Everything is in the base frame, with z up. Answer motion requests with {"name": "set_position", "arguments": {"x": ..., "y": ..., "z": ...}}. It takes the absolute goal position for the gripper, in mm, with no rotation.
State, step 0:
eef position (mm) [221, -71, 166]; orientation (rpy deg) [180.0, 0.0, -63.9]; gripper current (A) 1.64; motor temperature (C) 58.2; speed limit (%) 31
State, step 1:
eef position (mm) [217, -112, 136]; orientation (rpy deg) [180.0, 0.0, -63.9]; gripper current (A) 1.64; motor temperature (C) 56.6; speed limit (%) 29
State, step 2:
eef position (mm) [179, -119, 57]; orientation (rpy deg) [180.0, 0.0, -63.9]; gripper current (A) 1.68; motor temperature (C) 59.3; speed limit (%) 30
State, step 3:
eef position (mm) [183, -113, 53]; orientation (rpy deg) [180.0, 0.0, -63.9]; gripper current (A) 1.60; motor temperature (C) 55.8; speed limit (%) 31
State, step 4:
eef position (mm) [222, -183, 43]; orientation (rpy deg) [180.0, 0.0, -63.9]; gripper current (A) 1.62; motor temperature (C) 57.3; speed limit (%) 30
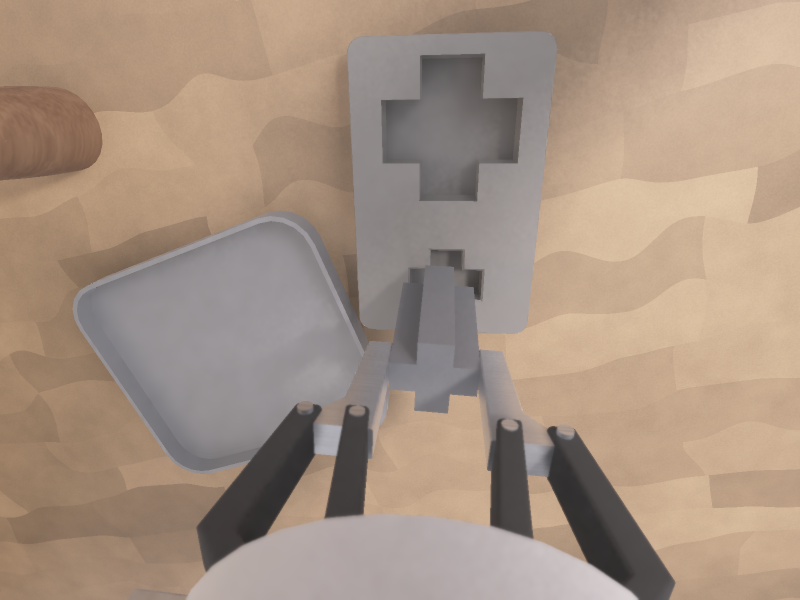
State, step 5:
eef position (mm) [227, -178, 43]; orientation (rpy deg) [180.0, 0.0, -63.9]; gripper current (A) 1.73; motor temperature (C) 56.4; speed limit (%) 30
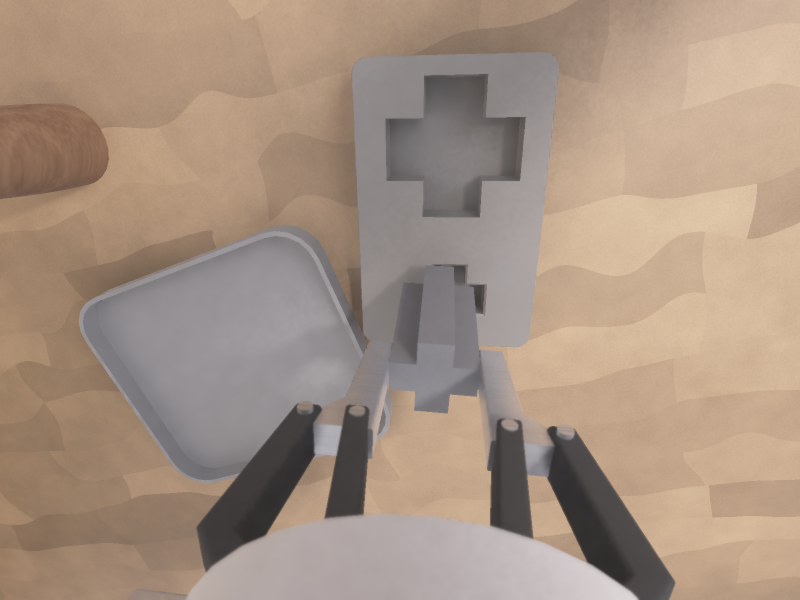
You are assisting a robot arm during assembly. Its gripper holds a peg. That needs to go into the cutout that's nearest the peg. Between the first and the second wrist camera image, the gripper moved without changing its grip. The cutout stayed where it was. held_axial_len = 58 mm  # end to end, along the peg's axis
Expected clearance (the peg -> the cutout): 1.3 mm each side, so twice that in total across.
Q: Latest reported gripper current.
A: 1.73 A
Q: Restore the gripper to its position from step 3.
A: {"name": "set_position", "arguments": {"x": 183, "y": -113, "z": 53}}
